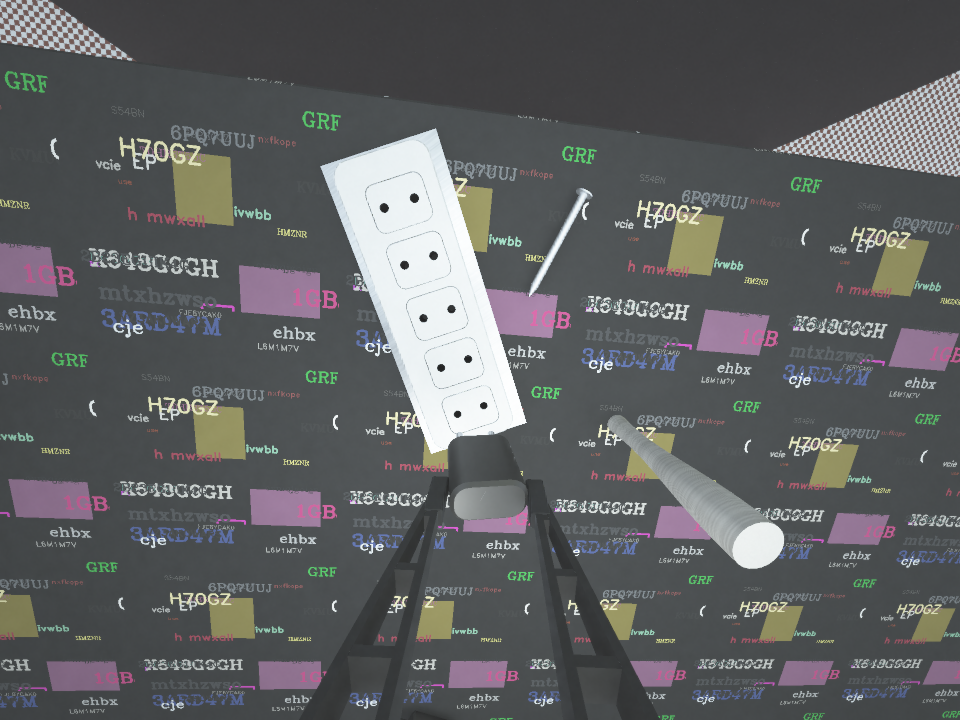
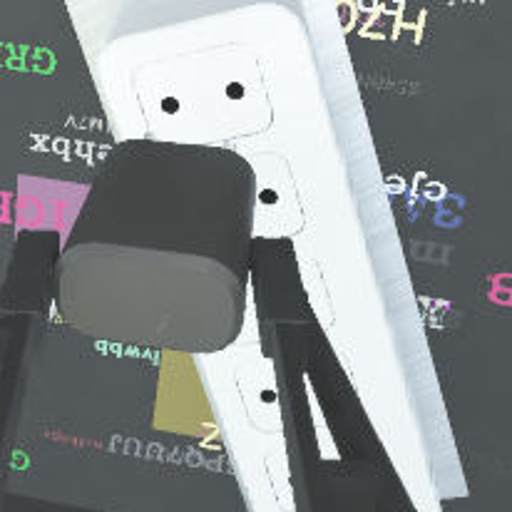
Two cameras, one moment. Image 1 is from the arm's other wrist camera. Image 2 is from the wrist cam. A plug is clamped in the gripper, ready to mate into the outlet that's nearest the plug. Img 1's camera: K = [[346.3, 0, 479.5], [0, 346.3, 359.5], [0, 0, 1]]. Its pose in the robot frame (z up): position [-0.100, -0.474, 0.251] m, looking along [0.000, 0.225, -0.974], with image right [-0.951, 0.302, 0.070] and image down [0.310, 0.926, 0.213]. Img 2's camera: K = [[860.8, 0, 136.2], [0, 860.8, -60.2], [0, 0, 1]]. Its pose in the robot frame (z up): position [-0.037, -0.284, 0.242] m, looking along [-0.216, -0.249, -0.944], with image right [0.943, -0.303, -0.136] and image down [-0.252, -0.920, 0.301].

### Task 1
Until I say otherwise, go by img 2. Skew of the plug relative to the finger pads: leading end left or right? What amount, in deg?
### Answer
Right, 9°
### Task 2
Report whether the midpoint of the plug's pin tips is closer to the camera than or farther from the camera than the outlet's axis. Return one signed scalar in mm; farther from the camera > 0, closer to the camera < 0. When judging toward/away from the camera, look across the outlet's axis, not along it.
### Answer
-4
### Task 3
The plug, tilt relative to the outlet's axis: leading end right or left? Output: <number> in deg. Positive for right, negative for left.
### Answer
3
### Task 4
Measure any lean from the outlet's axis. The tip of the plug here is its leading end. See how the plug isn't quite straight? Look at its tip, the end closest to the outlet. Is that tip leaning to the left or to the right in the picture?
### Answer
Right
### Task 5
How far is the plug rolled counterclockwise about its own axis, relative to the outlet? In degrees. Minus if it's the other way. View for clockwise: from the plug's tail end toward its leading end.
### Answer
-18
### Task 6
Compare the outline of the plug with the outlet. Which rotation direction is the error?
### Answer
Clockwise
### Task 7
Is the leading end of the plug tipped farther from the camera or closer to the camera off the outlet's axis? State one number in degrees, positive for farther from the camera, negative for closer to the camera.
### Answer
4
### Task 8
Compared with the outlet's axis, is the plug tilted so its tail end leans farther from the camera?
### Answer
No
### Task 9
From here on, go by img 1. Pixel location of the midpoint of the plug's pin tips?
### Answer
(475, 434)
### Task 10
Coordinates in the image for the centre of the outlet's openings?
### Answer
(470, 410)
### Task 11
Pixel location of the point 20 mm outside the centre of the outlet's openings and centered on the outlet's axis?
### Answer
(472, 421)
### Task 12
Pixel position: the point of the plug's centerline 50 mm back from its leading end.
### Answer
(486, 485)
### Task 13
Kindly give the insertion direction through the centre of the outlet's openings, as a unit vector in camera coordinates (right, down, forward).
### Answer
[-0.07, -0.21, 0.97]
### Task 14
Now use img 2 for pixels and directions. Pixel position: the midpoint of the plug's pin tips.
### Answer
(189, 143)
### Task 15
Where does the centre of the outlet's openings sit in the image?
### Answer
(202, 98)
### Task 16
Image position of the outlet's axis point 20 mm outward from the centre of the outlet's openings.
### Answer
(197, 135)
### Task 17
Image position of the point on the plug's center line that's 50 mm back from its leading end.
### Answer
(156, 264)
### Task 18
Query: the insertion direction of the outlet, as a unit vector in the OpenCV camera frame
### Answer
[0.14, -0.30, 0.94]
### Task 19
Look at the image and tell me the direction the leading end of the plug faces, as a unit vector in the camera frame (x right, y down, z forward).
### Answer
[0.18, -0.23, 0.96]
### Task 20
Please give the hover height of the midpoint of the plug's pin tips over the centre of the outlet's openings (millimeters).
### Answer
31 mm
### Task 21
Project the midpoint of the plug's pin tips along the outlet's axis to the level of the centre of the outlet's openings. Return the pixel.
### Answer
(197, 85)
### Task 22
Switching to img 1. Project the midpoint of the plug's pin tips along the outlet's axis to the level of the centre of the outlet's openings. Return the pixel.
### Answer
(472, 415)
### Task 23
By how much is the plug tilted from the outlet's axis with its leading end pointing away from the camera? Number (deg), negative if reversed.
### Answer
-4
